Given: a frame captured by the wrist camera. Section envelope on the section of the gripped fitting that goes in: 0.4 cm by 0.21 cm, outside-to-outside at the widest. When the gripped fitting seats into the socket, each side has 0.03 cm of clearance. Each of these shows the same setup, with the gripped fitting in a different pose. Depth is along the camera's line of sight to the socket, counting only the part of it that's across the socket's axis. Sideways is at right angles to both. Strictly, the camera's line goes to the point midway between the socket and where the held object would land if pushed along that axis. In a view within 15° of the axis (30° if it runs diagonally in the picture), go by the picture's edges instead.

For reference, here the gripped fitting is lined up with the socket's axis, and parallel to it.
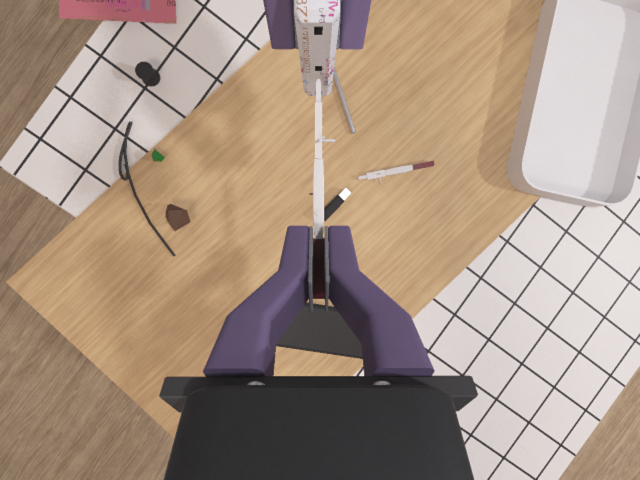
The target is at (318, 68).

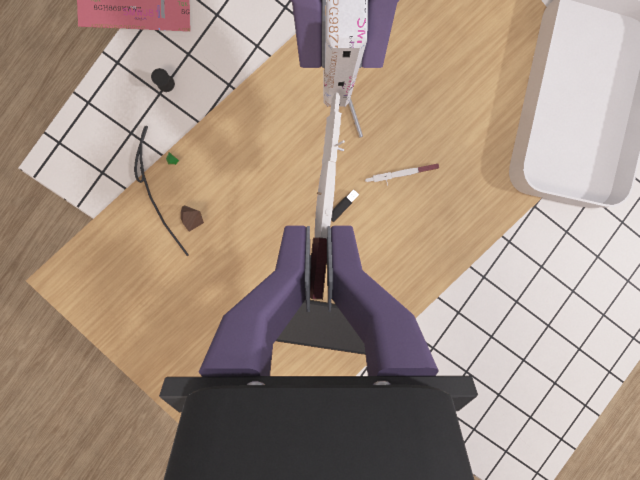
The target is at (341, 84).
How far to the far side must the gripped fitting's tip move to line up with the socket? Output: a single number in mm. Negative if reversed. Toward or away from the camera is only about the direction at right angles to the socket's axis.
0.4

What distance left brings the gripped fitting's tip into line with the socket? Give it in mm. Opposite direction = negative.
-2.2

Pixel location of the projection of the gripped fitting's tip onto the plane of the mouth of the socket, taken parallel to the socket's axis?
(336, 83)

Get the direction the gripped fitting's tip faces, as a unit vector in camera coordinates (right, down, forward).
[0.10, -0.99, 0.07]

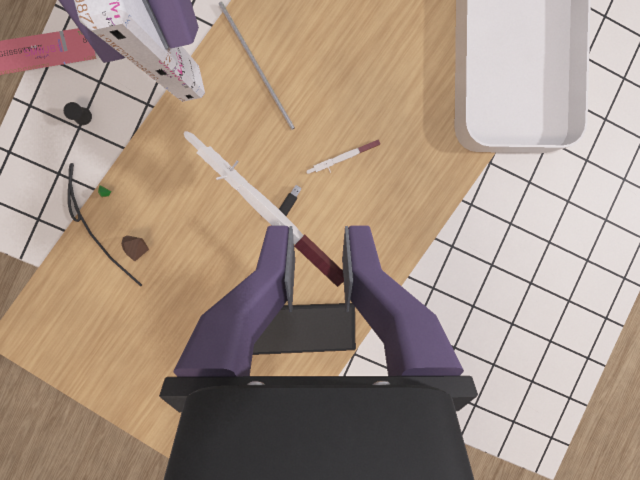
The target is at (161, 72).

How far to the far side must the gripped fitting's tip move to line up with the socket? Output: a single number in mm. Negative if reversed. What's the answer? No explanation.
-1.9

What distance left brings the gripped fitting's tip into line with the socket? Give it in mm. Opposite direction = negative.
3.8

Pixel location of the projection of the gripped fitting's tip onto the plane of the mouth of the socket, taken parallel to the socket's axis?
(171, 74)

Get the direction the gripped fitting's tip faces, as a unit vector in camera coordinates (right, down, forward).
[-0.72, -0.69, -0.06]

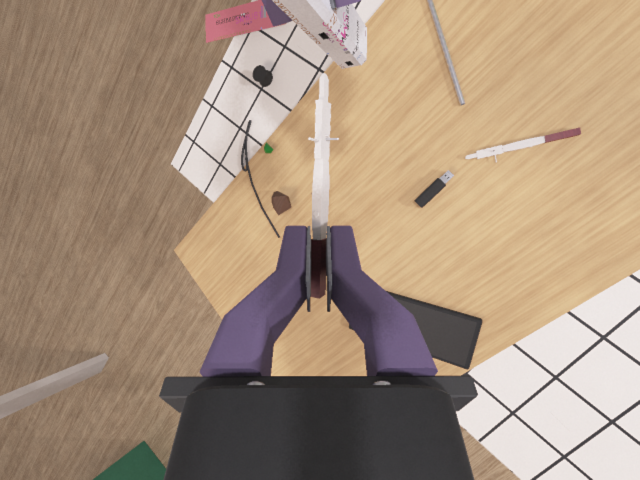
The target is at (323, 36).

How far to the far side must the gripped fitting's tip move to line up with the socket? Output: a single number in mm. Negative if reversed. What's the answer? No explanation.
-2.8

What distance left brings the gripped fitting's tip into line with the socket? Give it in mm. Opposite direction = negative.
0.1

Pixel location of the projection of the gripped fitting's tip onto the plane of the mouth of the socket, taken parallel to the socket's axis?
(324, 39)

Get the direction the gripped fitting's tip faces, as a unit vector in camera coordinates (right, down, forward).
[0.03, -0.98, -0.20]

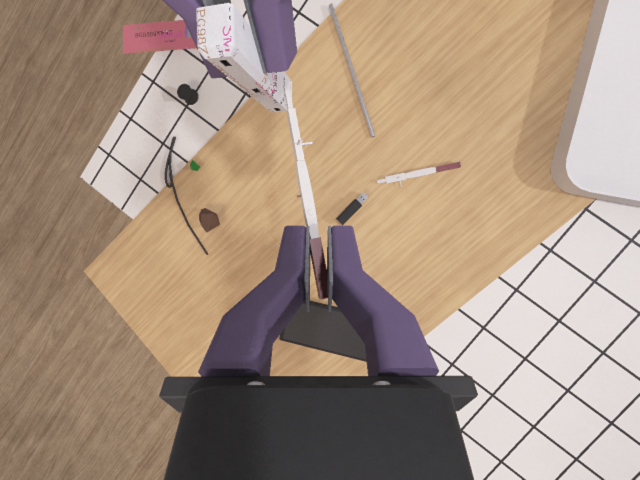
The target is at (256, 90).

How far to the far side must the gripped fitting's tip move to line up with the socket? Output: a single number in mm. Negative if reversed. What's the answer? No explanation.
6.4

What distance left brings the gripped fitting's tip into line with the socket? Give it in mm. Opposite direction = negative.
13.6

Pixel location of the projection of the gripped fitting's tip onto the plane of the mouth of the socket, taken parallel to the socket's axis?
(286, 87)

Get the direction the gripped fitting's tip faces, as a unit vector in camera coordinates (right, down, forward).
[-0.18, -0.98, 0.00]

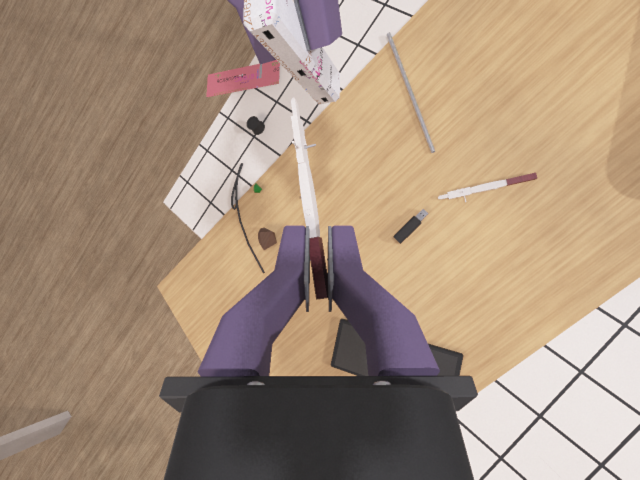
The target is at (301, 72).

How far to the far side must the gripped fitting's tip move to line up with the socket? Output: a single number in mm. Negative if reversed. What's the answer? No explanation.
-2.0

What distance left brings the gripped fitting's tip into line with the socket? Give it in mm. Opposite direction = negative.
-3.4

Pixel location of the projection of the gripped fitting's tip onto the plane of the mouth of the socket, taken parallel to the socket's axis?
(294, 74)

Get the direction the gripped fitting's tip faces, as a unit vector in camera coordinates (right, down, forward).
[-0.15, -0.98, 0.13]

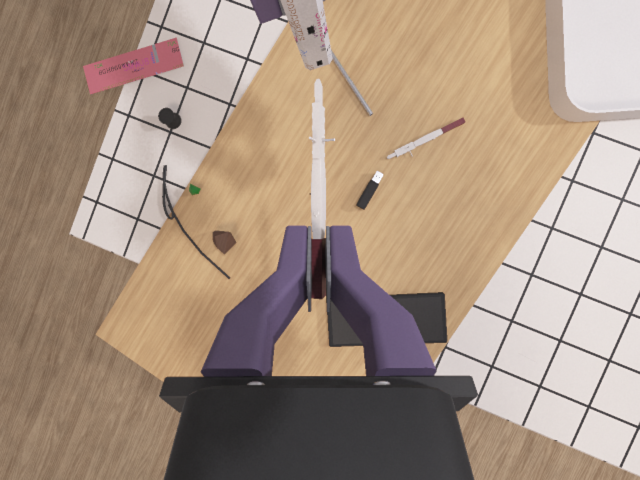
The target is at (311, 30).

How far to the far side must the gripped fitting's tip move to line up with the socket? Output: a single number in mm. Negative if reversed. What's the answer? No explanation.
-3.5

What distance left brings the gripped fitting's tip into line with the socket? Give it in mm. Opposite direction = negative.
-1.9

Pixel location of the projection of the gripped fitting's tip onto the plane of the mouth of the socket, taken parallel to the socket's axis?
(307, 36)

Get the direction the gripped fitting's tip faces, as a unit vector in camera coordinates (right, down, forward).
[0.00, -0.99, -0.10]

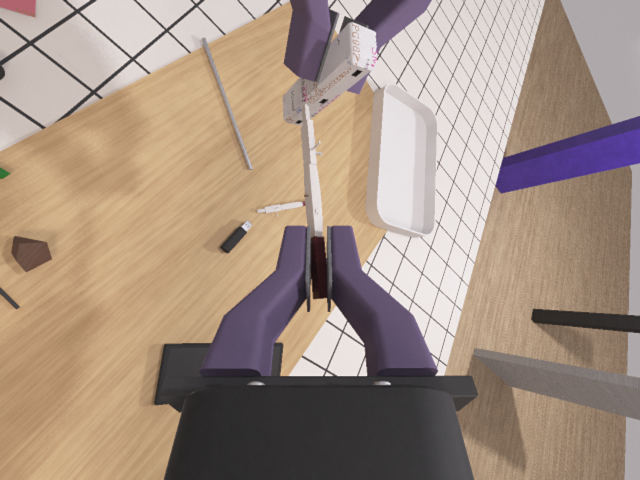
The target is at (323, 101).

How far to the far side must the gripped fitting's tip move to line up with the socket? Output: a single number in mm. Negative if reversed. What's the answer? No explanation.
5.6

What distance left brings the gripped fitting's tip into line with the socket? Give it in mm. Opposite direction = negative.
-9.4

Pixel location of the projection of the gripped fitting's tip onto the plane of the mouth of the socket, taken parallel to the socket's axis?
(304, 96)

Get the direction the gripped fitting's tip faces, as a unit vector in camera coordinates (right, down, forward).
[-0.08, -0.97, 0.21]
